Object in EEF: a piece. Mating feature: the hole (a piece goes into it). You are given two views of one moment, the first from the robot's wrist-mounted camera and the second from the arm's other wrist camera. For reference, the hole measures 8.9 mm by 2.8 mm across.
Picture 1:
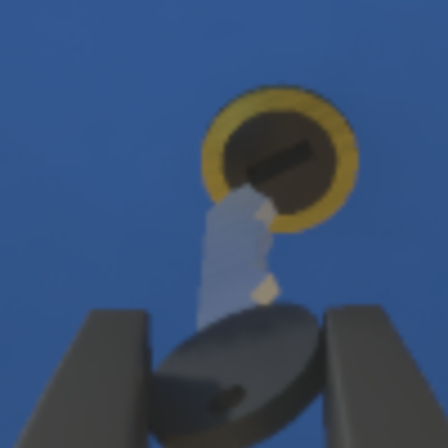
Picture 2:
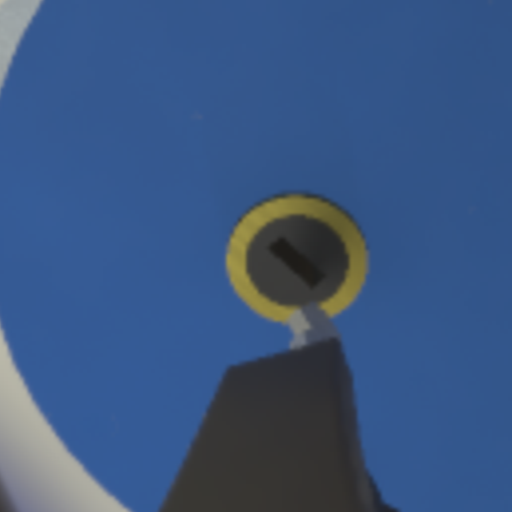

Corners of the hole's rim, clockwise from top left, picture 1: [242, 169], [306, 138], [316, 156], [253, 187]
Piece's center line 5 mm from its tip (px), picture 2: [313, 328]
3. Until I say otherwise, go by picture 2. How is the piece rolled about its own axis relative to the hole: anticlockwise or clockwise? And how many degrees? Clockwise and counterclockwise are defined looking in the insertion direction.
Clockwise, 2°
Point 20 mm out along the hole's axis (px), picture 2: [291, 330]
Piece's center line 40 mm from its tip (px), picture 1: [236, 381]
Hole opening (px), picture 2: [297, 262]
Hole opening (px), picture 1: [279, 163]
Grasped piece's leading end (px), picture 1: [243, 196]
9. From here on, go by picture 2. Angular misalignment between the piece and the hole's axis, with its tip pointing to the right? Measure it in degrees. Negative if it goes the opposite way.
-2
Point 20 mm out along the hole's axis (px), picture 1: [282, 233]
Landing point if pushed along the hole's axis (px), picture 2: [314, 287]
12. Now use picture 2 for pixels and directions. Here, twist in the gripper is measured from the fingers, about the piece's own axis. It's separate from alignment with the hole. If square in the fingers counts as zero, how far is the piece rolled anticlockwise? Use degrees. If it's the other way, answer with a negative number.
26
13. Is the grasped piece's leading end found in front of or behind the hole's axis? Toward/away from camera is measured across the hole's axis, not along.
Behind
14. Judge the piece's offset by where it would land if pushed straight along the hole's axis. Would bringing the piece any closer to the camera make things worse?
No
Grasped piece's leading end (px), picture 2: [313, 311]
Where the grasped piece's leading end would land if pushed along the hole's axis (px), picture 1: [244, 171]
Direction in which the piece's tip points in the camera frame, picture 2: [-0.04, -0.48, 0.88]
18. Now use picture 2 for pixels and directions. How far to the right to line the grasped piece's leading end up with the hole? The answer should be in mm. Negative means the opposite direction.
-2.7
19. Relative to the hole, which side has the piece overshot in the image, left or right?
Right
